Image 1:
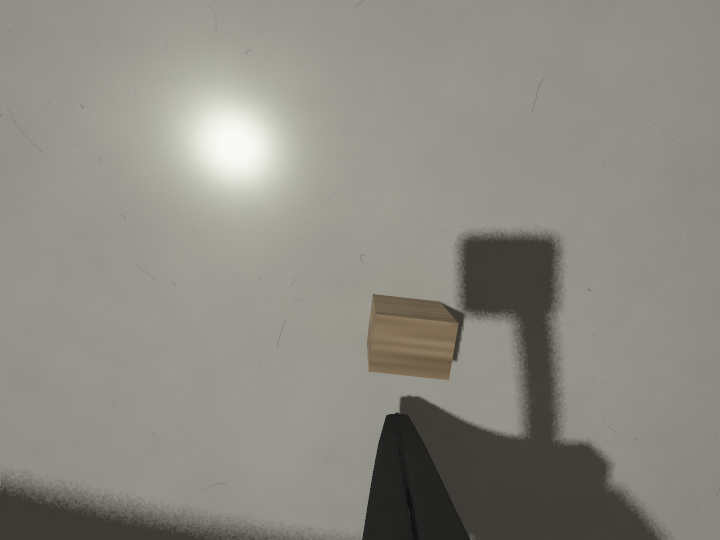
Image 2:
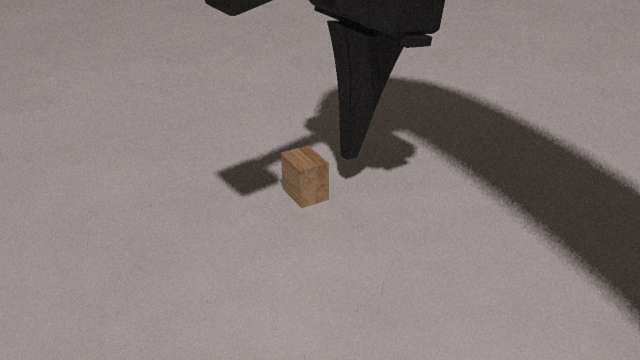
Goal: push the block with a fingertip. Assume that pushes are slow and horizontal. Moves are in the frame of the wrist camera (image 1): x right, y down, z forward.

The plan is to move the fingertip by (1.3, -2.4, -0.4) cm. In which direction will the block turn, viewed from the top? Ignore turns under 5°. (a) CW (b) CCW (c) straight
b

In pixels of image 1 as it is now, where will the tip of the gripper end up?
(432, 361)

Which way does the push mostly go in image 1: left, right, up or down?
up

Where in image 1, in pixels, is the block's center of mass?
(407, 333)
